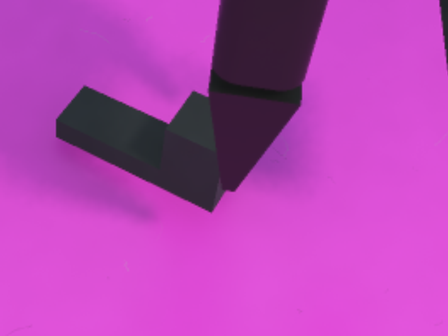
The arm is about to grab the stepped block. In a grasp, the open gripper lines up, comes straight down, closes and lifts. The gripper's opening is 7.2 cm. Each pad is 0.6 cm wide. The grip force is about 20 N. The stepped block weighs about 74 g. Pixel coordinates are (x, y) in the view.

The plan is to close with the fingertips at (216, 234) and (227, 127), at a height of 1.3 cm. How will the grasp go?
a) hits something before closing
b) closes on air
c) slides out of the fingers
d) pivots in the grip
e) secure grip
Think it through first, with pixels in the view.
Way in: clear.
The fingers overlap it by 3.6 cm from their tips.
Width at the pads: 3.2 cm
Once gripped, the pads press on it about 25° from head-on.
Weight: about 74 g
Center of mass: (169, 145), 3.2 cm horizontally from the middle of where it's gripped
The pads can hold that.
Answer: e
